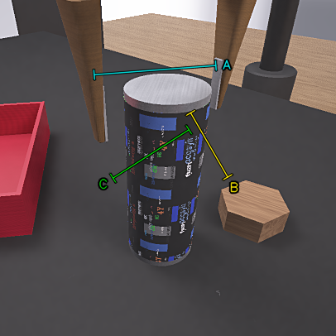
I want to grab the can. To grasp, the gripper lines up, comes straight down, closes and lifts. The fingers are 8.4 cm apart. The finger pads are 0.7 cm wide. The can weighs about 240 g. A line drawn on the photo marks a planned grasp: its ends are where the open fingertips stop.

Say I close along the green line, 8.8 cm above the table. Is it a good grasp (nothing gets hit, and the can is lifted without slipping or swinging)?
Yes.
